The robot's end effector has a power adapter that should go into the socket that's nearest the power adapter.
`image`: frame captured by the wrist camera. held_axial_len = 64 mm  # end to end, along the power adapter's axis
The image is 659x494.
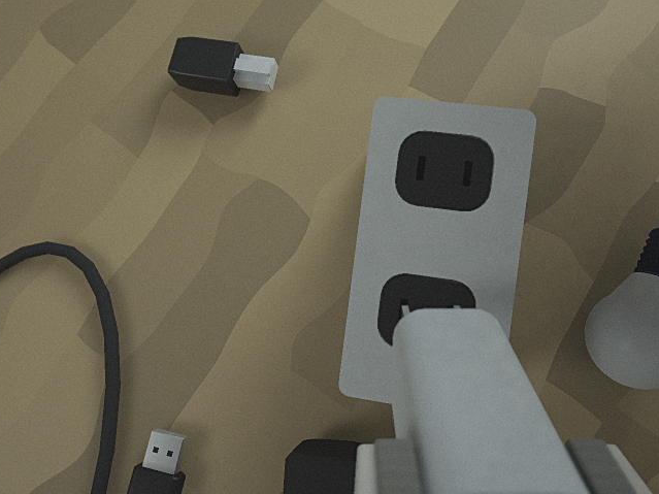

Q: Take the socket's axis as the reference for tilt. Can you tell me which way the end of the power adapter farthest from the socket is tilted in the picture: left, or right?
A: Right

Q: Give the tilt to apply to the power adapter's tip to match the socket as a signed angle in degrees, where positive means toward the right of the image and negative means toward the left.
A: +7°

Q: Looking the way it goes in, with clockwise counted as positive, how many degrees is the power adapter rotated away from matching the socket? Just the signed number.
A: -6

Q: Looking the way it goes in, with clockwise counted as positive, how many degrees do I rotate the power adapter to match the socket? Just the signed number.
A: +6

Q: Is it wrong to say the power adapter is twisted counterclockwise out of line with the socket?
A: No

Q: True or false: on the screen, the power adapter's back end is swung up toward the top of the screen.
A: False

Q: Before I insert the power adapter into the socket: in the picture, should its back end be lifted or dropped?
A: Lifted

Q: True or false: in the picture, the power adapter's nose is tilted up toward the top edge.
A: True

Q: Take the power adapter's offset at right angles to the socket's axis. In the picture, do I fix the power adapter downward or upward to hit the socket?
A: Fix it downward in the picture.

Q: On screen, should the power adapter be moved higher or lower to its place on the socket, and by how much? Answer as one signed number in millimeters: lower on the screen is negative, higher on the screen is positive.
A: -2.2 mm

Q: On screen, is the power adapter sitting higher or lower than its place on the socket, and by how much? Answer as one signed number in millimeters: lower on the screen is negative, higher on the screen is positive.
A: +2.2 mm
